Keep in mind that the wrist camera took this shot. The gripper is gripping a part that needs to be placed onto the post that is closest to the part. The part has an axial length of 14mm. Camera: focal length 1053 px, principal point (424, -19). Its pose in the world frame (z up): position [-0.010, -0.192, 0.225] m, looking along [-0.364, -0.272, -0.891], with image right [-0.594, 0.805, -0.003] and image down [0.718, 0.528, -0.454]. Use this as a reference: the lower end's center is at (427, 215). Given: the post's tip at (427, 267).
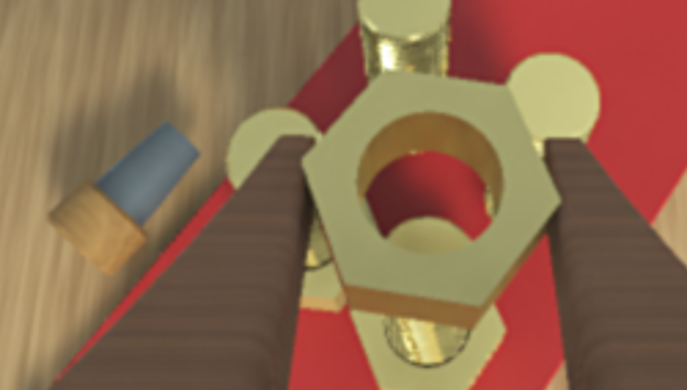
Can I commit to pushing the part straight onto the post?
Yes. It's lined up and straight, so guide it straight on.
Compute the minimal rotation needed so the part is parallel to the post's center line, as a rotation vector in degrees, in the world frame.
[0, 2, 0]
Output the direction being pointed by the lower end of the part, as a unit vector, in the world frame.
[0.04, 0.00, -1.00]
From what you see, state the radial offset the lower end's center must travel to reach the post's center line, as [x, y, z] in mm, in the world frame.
[0.2, 0.2, 0.0]
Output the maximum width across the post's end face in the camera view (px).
99 px
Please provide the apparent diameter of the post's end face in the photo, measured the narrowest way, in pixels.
97 px
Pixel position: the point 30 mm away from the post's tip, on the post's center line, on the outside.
(427, 215)
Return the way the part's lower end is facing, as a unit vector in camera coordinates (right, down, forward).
[-0.02, 0.48, 0.88]
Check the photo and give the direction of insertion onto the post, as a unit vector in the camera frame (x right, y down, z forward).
[0.00, 0.45, 0.89]
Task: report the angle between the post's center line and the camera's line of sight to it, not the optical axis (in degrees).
12°
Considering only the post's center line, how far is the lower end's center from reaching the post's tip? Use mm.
Can't tell exactly when looking along the axis: roughly 25 to 42 mm. A look from the side would settle it.
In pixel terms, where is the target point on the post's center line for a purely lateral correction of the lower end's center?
(427, 216)
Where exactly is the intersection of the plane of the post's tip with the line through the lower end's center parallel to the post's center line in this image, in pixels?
(427, 265)
